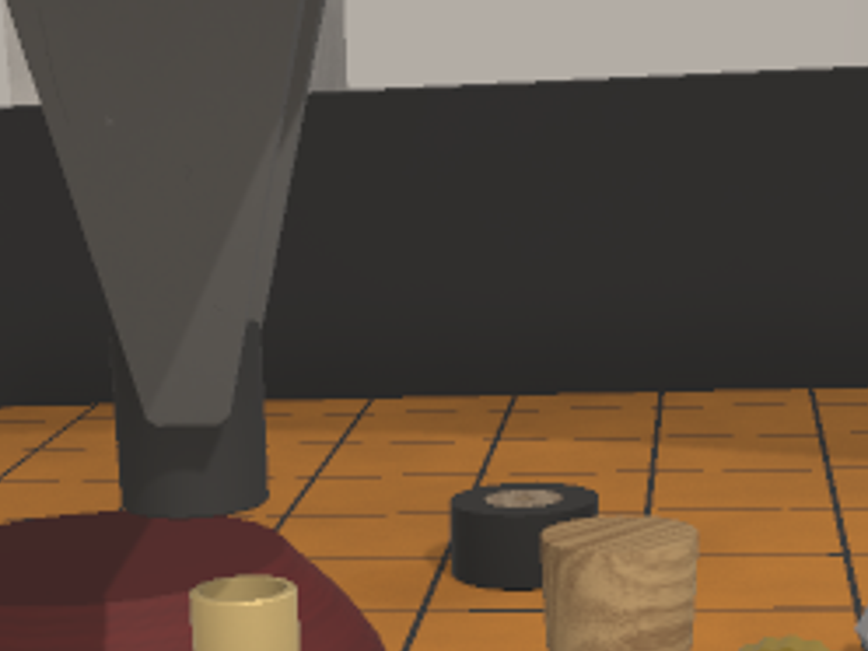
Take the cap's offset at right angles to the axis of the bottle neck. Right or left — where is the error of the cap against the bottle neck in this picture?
Left

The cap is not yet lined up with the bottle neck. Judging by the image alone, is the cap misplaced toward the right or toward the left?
Toward the left
